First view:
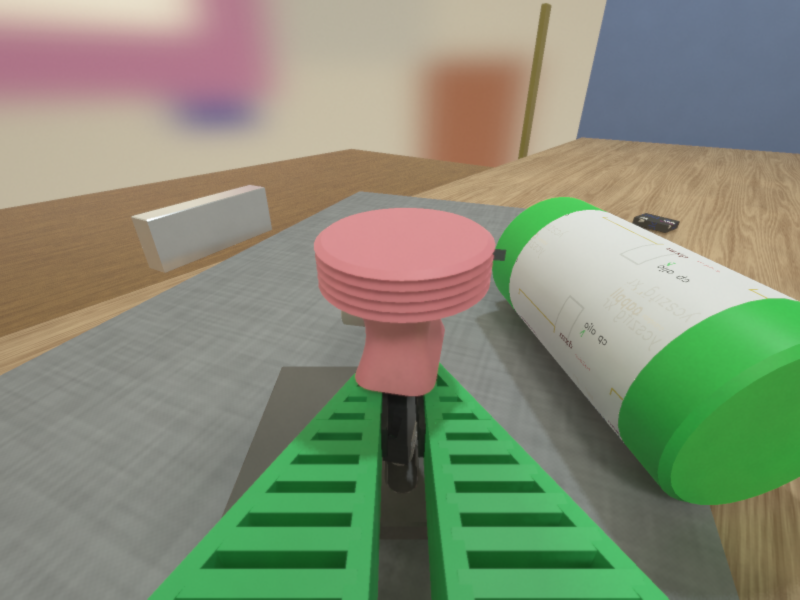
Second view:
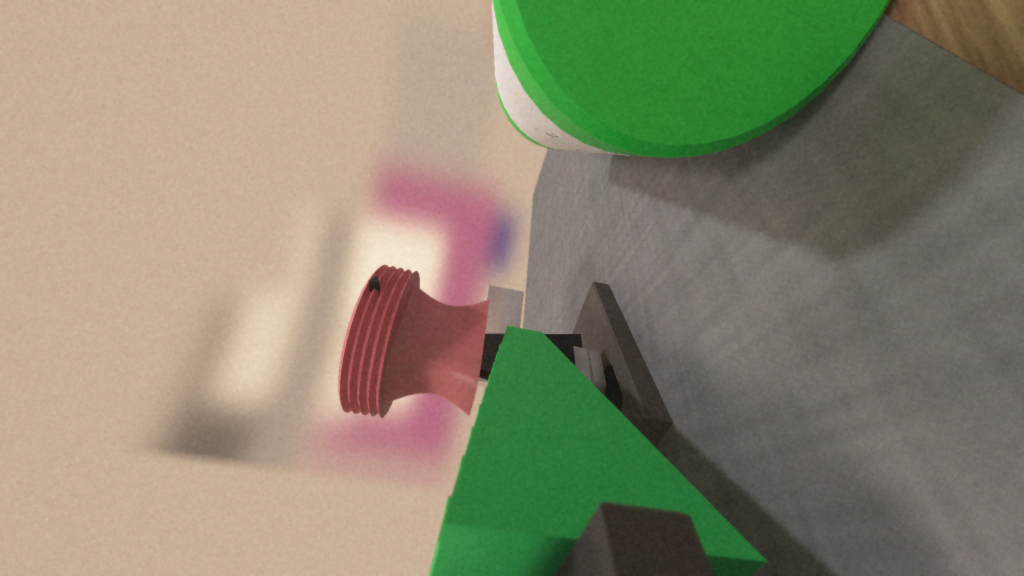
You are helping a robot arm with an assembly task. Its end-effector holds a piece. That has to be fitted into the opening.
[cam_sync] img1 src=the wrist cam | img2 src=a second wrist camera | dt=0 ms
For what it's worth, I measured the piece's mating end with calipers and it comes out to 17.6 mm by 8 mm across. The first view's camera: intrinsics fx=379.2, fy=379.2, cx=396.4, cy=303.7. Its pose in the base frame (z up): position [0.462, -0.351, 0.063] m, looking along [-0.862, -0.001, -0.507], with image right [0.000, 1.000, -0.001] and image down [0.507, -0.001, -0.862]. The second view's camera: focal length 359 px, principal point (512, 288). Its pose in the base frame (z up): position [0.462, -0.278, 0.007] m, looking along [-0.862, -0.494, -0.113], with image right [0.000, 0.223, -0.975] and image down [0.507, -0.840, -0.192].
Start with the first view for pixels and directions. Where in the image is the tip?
(403, 443)

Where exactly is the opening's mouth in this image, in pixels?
(401, 463)

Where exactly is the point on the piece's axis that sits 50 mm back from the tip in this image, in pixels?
(404, 309)

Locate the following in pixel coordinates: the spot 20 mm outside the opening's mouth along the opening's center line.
(402, 417)

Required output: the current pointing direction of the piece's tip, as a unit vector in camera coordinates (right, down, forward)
[0.00, 0.86, 0.51]

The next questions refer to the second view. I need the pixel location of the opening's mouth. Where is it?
(609, 390)

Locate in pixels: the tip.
(598, 374)

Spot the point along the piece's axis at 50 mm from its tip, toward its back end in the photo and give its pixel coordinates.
(436, 346)

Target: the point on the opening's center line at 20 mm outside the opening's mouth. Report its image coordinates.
(544, 379)

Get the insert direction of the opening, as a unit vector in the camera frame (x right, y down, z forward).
[0.97, 0.19, 0.11]

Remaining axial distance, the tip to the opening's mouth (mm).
2.4 mm

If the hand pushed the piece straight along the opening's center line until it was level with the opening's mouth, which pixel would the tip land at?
(606, 375)

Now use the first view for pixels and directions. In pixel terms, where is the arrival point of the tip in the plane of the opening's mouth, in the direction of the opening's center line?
(403, 448)

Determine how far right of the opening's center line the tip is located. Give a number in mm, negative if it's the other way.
0.3

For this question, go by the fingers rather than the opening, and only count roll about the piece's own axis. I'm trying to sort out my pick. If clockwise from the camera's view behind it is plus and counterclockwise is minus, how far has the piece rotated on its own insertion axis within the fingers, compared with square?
11.9°

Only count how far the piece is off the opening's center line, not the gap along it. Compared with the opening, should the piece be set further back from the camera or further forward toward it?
Further forward

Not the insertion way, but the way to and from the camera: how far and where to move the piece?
5.6 mm closer to the camera

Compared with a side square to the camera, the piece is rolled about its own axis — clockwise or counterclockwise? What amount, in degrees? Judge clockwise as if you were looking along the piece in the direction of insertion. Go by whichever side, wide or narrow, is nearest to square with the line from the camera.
clockwise, 10.7 deg

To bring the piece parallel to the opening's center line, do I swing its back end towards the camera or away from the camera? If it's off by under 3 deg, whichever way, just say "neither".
neither

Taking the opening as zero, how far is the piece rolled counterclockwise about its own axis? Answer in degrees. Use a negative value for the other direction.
-11.9

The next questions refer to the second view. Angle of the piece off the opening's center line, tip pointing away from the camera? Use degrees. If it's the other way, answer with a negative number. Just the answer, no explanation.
-0.1
